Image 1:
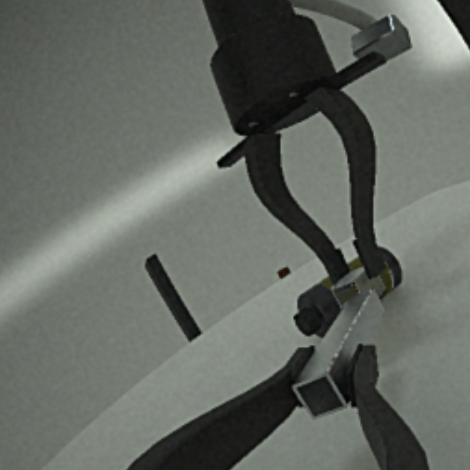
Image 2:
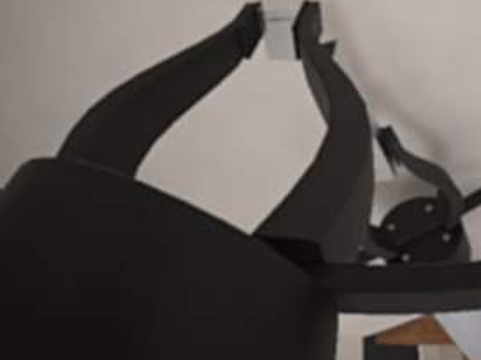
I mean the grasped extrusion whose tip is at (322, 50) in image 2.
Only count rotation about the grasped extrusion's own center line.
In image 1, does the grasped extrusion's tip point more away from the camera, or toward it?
away

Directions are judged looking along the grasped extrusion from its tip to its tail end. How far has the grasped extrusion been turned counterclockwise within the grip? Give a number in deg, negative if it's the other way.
-21.1

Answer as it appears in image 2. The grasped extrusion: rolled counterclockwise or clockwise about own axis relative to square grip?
clockwise

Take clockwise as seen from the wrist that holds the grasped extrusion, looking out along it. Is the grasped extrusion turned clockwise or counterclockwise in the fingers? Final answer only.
counterclockwise
